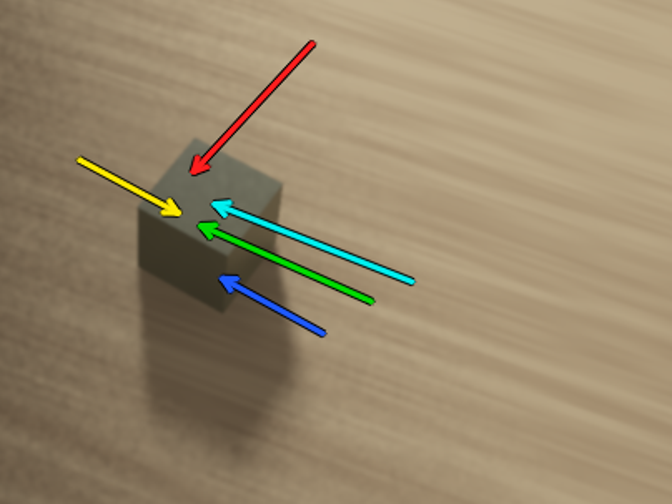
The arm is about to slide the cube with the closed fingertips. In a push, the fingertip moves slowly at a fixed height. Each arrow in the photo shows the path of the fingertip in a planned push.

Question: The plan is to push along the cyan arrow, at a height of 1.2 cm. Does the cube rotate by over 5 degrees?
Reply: Yes.
